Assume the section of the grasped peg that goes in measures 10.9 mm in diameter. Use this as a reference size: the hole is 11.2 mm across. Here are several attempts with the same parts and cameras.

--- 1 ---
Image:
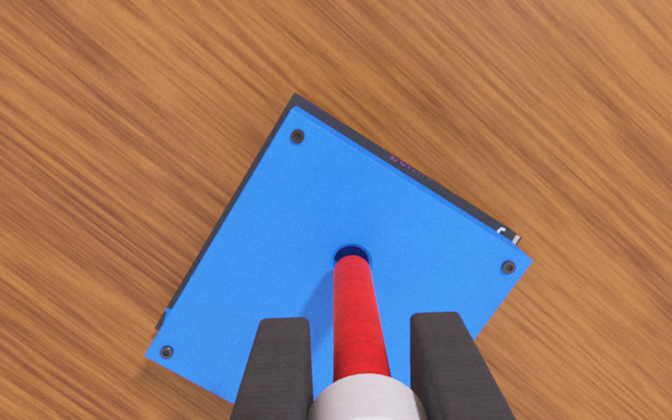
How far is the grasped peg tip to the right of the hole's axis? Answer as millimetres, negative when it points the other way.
0
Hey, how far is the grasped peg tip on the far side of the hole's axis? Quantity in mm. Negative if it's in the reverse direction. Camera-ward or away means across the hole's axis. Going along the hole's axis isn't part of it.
0
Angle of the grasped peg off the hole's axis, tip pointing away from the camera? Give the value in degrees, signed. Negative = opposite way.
0
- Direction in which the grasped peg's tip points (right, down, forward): [0.00, -0.23, 0.97]

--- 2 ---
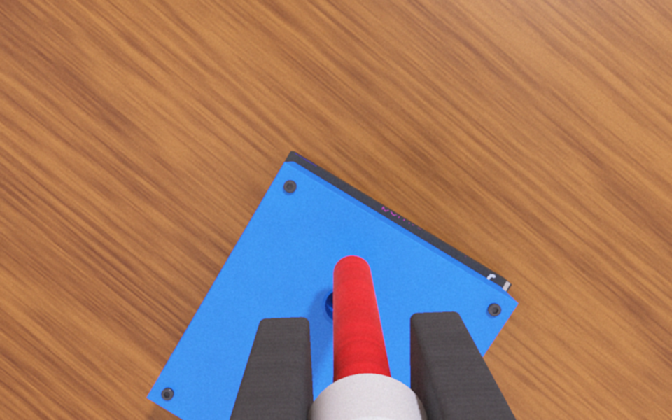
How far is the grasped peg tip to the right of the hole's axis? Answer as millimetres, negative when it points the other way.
+3
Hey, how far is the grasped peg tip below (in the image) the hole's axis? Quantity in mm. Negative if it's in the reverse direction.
-14
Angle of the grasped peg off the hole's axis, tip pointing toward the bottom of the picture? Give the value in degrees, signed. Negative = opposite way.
-8
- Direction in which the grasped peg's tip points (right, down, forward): [0.00, -0.23, 0.97]

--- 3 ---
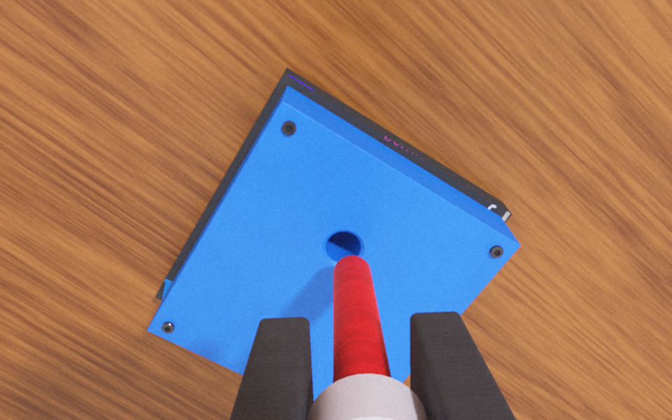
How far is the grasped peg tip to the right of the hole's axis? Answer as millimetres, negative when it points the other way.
+2
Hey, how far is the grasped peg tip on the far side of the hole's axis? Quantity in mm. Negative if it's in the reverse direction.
+1
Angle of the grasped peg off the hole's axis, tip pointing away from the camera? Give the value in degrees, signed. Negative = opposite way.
+11
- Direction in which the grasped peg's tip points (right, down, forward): [0.00, -0.23, 0.97]

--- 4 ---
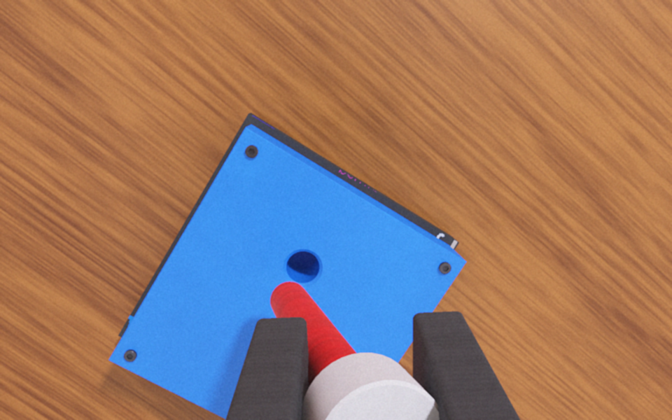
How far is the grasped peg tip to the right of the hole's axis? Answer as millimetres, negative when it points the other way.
-4
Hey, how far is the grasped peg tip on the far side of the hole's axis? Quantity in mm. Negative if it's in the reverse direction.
+2
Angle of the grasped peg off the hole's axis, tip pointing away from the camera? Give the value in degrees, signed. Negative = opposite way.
+6
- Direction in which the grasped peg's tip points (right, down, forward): [-0.25, -0.09, 0.96]

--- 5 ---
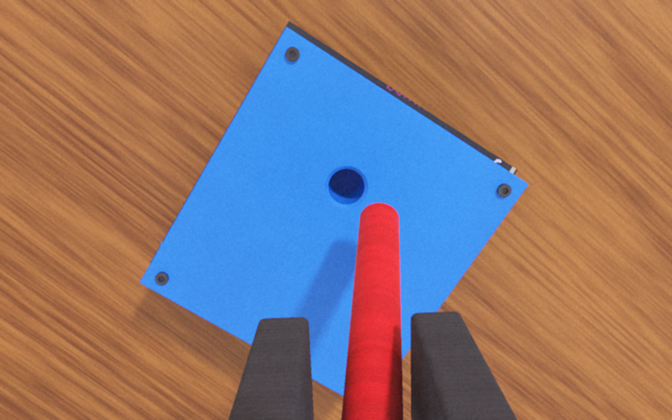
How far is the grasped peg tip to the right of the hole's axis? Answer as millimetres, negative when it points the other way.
+9
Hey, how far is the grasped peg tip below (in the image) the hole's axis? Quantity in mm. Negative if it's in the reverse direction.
+6
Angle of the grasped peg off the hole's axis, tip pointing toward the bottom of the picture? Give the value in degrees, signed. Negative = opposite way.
-19
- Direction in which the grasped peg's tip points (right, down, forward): [0.09, -0.54, 0.84]

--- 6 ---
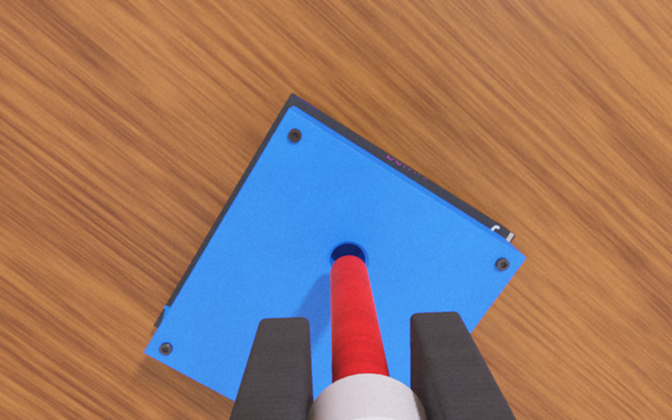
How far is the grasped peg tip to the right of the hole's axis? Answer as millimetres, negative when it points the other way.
0
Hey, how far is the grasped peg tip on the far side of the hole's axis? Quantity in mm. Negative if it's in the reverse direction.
0
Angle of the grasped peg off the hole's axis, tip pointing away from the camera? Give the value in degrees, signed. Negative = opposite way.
0
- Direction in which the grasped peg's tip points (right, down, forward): [-0.02, -0.23, 0.97]

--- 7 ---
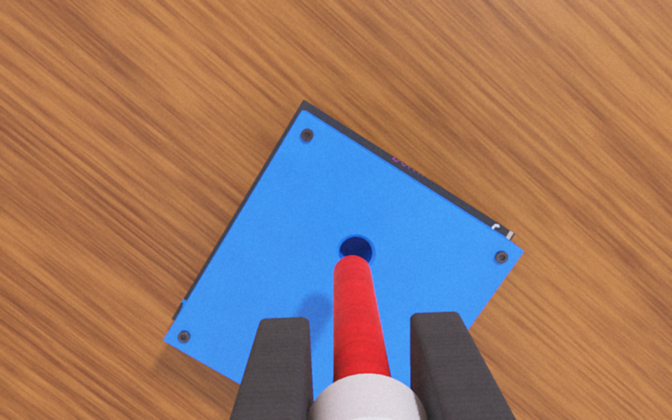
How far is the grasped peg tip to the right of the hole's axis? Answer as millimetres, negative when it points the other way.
-2
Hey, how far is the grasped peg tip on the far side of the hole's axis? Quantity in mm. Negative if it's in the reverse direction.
0
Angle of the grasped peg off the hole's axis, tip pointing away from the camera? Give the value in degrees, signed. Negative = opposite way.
-3
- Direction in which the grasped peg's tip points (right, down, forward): [0.00, -0.23, 0.97]

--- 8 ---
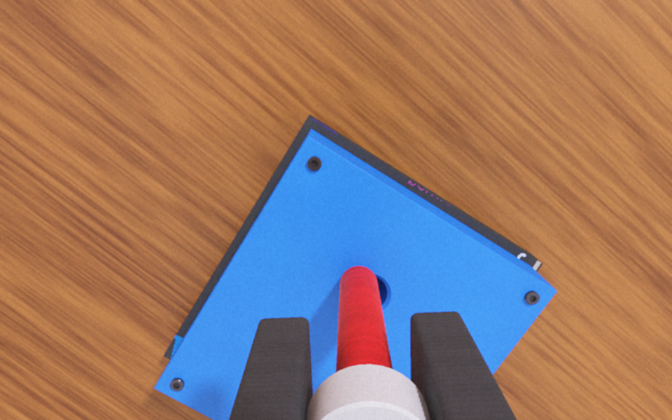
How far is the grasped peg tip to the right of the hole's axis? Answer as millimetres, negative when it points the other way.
-2
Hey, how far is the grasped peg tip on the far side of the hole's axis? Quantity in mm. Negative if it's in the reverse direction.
-4
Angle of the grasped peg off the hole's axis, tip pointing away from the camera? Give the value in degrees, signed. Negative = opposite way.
+4
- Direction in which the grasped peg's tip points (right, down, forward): [0.02, -0.17, 0.98]
